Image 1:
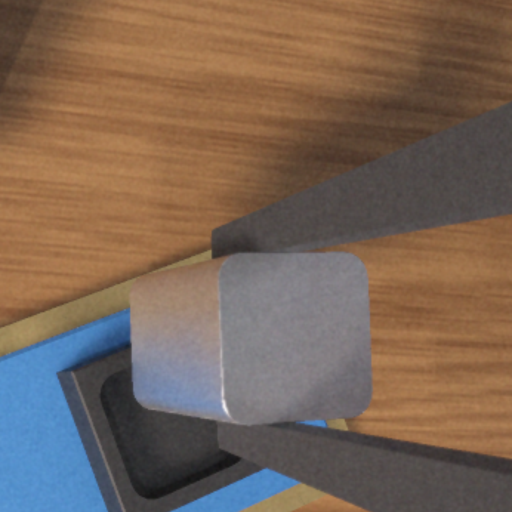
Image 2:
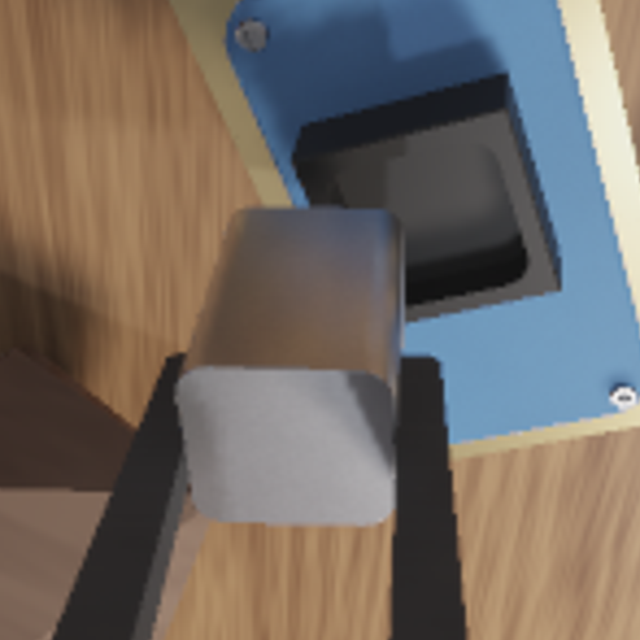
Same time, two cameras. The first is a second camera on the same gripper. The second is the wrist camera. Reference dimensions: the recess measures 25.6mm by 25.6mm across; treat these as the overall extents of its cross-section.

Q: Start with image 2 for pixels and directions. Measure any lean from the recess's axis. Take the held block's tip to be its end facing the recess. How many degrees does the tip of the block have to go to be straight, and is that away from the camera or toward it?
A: 2°, toward the camera
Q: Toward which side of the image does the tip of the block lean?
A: Left
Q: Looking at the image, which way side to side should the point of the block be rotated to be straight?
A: Right
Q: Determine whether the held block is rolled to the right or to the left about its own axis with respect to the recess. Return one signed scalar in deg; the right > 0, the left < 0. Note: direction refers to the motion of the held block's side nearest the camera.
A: 18
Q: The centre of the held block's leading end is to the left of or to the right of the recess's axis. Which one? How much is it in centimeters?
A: 1.44 cm left
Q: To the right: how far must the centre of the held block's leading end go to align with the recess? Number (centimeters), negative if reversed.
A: 1.44
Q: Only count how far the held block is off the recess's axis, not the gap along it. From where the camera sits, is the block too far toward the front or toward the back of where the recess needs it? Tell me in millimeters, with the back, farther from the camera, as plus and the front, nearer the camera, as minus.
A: +3.4 mm
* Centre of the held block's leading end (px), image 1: (193, 340)
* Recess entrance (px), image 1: (175, 419)
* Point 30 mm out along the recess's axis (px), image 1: (246, 425)
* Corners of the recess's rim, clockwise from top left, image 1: (93, 381), (209, 335), (253, 456), (139, 507)
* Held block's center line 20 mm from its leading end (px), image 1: (247, 338)
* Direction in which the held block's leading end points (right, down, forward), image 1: [-0.27, 0.02, 0.96]
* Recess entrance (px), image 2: (430, 229)
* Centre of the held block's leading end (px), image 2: (319, 281)
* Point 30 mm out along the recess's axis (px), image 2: (415, 357)
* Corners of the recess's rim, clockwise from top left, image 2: (319, 176), (490, 134), (535, 279), (377, 313)
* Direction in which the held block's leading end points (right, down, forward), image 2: [0.02, -0.58, 0.81]
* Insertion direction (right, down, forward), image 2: [0.06, -0.60, 0.80]
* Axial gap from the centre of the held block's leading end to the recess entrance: 1.33 cm
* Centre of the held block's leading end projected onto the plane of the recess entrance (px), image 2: (331, 230)
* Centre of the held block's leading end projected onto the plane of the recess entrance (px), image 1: (166, 344)
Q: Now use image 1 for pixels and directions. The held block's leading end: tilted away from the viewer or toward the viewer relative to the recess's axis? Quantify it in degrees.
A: 1° toward
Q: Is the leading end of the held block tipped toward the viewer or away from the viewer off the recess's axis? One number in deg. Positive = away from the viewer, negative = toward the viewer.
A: -1
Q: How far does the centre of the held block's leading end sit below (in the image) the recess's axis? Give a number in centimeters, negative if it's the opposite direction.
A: -1.47
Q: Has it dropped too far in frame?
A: No
